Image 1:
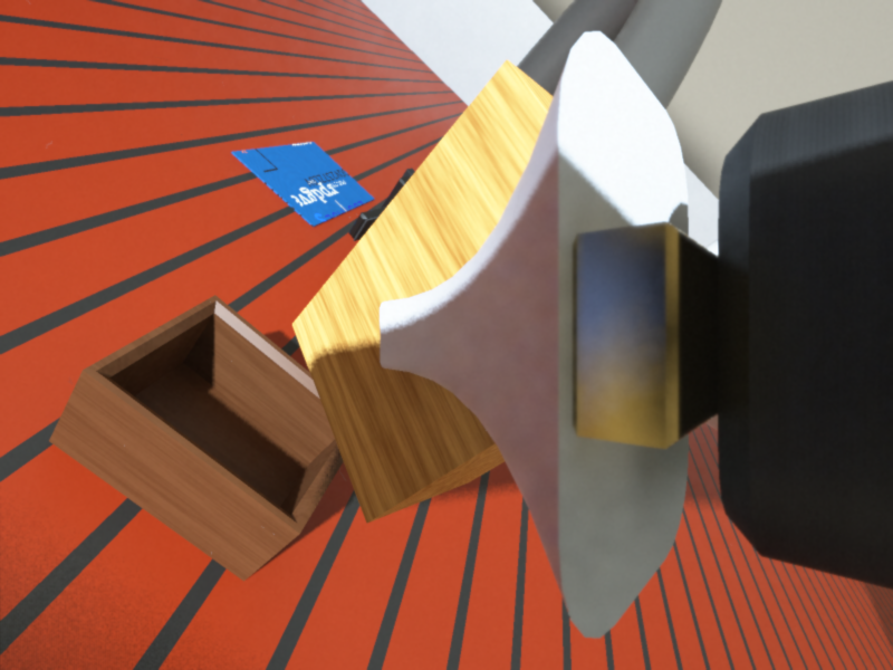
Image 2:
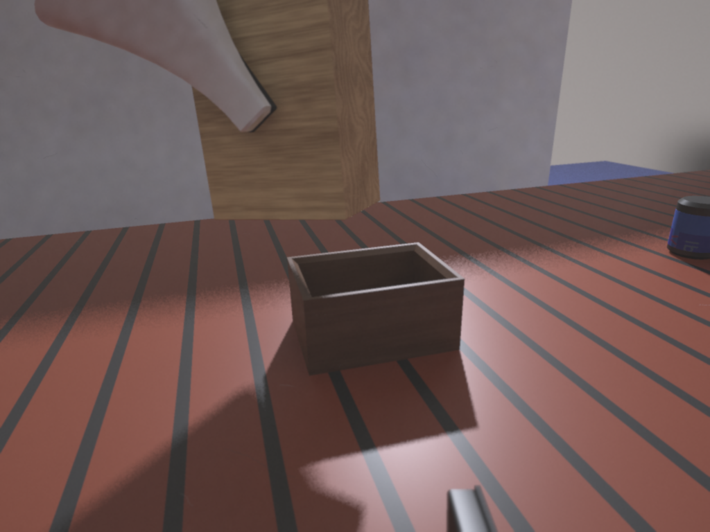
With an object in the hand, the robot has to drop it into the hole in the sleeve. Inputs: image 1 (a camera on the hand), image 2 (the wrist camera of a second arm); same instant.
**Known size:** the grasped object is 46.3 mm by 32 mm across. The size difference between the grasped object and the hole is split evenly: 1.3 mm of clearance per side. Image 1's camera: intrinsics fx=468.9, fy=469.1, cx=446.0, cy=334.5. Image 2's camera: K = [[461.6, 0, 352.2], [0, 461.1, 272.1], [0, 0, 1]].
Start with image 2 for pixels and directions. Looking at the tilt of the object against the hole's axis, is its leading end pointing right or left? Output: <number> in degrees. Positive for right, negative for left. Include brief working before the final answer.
Leading end at (300, 210)
50 mm back along its center line: (281, 47)
If it were straight, that would be at (288, 45)
The difference has a component of 7.6 px left
At about 3.34 px/mm, that's 7.6 / 3.34 = 2.3 mm
Its tail end leans asin(2.3 / 50) = 3° that way, so its leading end points right
So: 3
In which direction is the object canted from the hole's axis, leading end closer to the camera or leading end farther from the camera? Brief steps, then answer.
If it were straight, the object would be seen about 76° from end-on
It's seen about 81° from end-on
Its tail end leans 81 - 76 = 5° farther from the camera, so its leading end points closer to the camera
So: closer
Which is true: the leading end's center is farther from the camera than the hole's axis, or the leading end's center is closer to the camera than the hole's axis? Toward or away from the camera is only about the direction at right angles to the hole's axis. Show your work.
Image 2: leading end at (300, 210), hole at (369, 267)
Image 1: leading end at (382, 406), hole at (252, 400)
Let g be the gap along the axis, d the offset away from image 2's camera, and s the offset to the right in image 2
s ≈ -23.5 mm
In image 2 it looks 19.6 mm out along the axis: 0.93 g + 0.37 d + 0.03 s = 19.6
In image 1 it looks 15.1 mm out along the axis: 0.66 g - 0.71 d + 0.22 s = 15.1
Solving: g = 24.2 mm, d = -6.0 mm
So: closer
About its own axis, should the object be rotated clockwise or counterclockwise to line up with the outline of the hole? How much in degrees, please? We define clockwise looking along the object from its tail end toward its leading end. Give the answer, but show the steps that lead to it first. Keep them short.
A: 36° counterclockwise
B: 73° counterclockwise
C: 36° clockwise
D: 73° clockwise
Across its leading end, its midline runs from (242, 210) to (364, 209)
Matched to the hole, that would run from (230, 218) to (366, 202)
So it's rolled about 36° clockwise
So: A
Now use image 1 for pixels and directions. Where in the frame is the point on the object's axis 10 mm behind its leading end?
(408, 385)
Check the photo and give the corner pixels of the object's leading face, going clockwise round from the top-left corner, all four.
(291, 324), (394, 326), (467, 483), (366, 523)
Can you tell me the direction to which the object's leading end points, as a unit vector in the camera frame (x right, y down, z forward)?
[-0.64, 0.55, 0.54]
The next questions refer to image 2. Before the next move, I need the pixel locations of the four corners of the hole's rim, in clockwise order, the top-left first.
(297, 259), (413, 245), (450, 276), (312, 294)
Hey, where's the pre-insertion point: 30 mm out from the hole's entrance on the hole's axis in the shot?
(368, 186)
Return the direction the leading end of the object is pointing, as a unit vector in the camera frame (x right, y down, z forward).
[0.08, 0.95, 0.30]
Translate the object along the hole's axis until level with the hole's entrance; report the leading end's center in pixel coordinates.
(305, 276)
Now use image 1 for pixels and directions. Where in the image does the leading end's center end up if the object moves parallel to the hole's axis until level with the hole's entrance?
(329, 457)
